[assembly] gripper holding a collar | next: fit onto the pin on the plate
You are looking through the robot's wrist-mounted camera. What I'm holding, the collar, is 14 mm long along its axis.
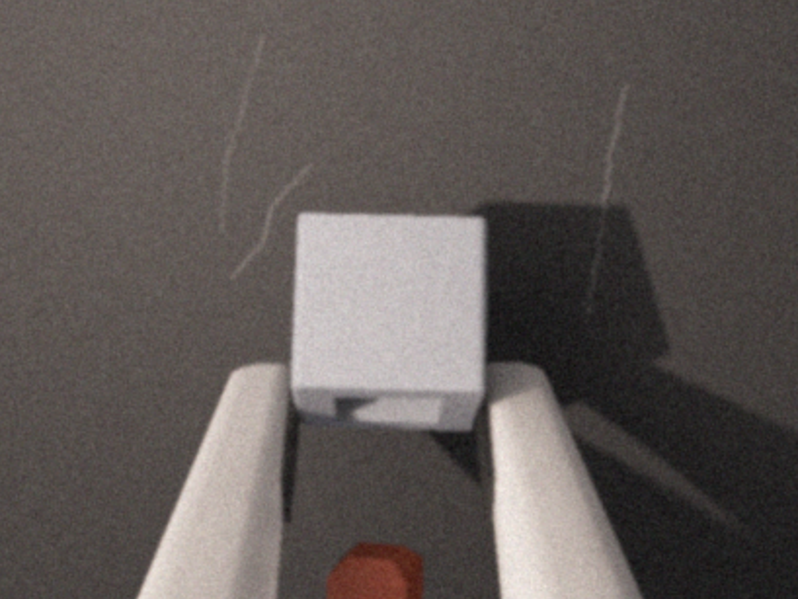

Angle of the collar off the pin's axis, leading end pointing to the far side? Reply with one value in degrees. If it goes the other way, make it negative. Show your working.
If it were straight, the collar would be seen about 76° from end-on
It's seen about 103° from end-on
Its rear end leans 103 - 76 = 27° to the far side, so its leading end points to the near side
So: -27
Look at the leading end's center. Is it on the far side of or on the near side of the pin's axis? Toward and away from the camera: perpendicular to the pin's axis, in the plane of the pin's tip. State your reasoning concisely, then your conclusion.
Leading end at (387, 410), pin at (376, 551)
Gap along the axis ≈ 10.4 mm
Pushed straight on, it lands at (386, 536)
Its miss has a component of 14.8 px to the far side
Scale that way ≈ 4.34 px/mm
Offset = 14.8 / 4.34 = 3.4 mm
So: far side
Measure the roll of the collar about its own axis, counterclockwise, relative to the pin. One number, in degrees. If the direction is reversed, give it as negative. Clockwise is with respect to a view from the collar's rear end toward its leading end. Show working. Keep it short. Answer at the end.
Across its leading end, its midline runs from (295, 407) to (479, 412)
Matched to the pin, that would run from (299, 412) to (478, 407)
So it's rolled about 14° counterclockwise
So: 14
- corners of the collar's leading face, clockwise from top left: (290, 385), (486, 390), (472, 431), (300, 426)
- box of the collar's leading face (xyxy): [290, 385, 486, 431]
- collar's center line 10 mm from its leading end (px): (390, 288)
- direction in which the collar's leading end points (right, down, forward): [-0.03, 0.96, -0.26]
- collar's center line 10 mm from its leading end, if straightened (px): (388, 284)
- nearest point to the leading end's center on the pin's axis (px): (377, 421)
